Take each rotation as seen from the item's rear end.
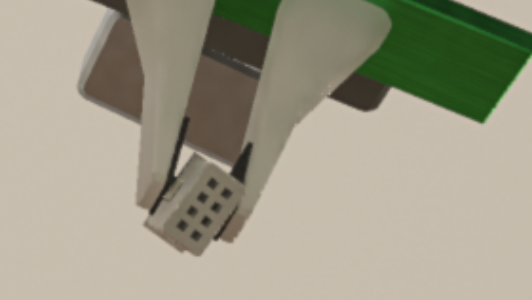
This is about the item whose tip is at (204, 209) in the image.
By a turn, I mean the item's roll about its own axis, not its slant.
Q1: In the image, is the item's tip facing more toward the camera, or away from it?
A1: toward

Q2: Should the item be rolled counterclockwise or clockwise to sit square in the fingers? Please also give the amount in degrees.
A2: clockwise, 14°
